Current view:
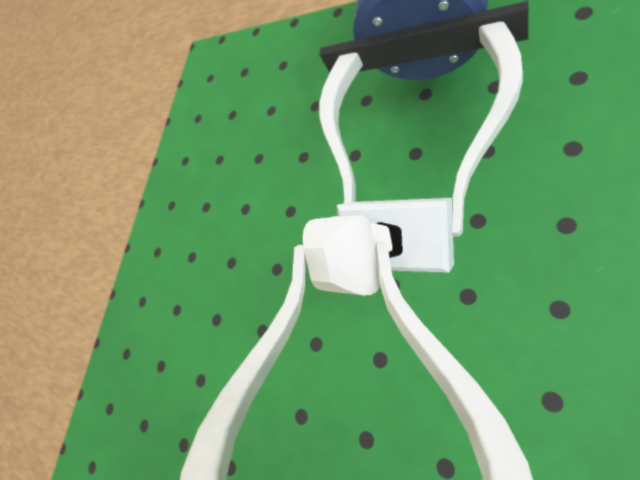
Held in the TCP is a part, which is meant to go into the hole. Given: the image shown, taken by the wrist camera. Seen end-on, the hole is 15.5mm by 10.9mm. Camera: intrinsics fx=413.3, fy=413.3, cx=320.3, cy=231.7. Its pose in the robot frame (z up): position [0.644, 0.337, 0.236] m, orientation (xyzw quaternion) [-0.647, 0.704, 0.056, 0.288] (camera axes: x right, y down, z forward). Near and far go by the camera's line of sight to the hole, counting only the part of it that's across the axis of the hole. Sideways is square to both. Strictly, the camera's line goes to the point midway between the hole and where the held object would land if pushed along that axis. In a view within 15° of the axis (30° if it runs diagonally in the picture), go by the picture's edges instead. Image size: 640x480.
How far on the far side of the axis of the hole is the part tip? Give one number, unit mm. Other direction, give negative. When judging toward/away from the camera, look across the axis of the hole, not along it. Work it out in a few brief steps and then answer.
Tip at [382, 238], hole at [388, 240]
Gap along the axis ≈ 2.6 mm
Pushed straight in, it lands at [384, 237]
Its miss has a component of 2.1 px further from the camera
Scale that way ≈ 2.24 px/mm
Offset = 2.1 / 2.24 = 0.9 mm
=> 0.9

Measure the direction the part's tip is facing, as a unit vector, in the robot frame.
[0.44, -0.42, -0.79]

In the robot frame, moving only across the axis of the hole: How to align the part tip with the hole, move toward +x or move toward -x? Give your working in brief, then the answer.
Move toward the bottom of the picture ≈ 2.2 mm, along [-0.83, -0.36, -0.42]
Move further from the camera ≈ -0.9 mm, along [-0.33, 0.93, -0.16]
x: 2.2 × -0.83 + -0.9 × -0.33 = -1.5 mm
=> -x

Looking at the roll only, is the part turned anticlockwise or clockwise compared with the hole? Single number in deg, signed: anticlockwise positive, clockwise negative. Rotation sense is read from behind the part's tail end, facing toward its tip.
6

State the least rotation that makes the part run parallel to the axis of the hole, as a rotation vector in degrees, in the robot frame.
[22, 3, 11]

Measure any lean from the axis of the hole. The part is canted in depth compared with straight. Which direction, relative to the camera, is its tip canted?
Toward the camera

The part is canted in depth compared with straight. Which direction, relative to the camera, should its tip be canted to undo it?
Away from the camera
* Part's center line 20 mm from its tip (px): [348, 252]
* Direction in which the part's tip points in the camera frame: [0.75, -0.25, 0.62]
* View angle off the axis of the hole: 19°
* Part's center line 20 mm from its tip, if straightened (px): [366, 247]
